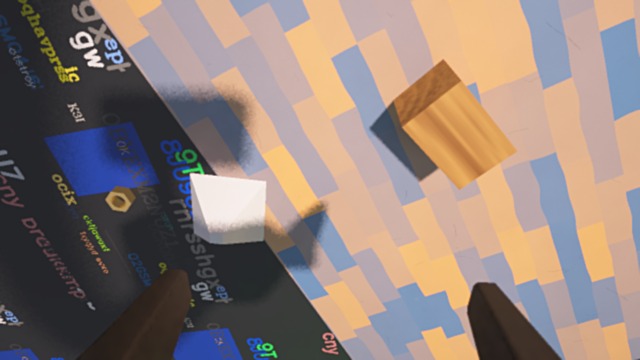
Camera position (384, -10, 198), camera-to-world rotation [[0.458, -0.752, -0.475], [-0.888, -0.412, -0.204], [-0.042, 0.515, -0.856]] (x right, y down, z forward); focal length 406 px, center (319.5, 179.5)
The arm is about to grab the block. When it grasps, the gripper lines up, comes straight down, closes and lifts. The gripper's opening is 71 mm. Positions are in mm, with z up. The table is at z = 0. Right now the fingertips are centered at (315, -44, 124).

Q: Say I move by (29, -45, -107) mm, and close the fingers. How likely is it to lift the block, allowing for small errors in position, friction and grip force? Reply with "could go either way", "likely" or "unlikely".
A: likely

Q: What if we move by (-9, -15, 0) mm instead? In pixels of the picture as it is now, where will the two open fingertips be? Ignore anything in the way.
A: (232, 326) and (494, 338)

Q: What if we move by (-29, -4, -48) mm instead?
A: (216, 244) and (397, 251)

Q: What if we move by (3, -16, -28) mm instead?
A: (268, 230) and (493, 238)

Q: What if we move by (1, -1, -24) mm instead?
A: (219, 227) and (453, 236)

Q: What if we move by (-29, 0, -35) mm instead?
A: (196, 262) and (392, 270)

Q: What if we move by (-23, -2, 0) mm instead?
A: (170, 337) and (423, 348)
